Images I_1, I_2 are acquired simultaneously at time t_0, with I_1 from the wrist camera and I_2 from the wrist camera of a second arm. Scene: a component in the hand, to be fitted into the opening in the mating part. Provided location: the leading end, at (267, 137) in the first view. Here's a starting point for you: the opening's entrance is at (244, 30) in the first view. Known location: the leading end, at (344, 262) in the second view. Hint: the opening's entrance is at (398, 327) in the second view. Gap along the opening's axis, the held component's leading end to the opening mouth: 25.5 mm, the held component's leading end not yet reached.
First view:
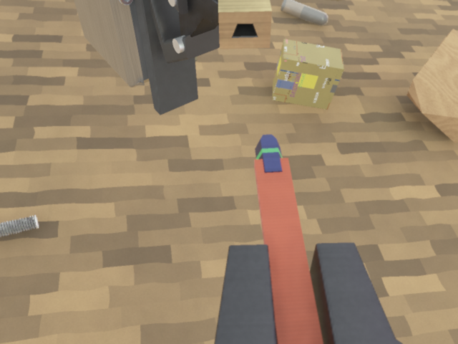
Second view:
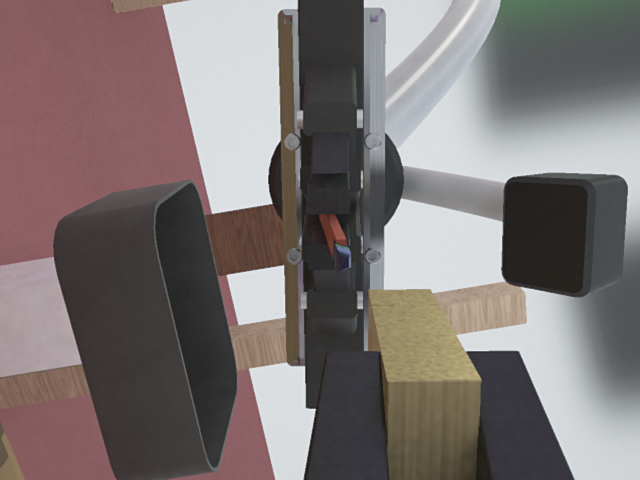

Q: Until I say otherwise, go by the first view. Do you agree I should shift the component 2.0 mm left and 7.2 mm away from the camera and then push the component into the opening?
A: Not yet. That move goes the wrong way. Swing the component's back end 5 deg towards the camera, pivoting on its leading end. Move the component 2.0 mm left and 7.2 mm towards the camera. Then push it straight in.
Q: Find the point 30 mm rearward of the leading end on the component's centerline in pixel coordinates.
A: (292, 297)
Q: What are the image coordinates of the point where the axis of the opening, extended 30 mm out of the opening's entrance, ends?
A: (254, 125)
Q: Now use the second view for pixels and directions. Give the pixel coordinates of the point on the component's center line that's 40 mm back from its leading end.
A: (326, 217)
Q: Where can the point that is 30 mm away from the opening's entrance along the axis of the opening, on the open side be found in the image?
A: (381, 271)
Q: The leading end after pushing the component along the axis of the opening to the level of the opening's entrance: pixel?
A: (348, 308)
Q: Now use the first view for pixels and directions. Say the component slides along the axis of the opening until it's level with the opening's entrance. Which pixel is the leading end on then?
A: (257, 58)
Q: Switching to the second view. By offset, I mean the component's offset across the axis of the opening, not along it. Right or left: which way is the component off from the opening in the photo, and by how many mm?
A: Left, 6.2 mm
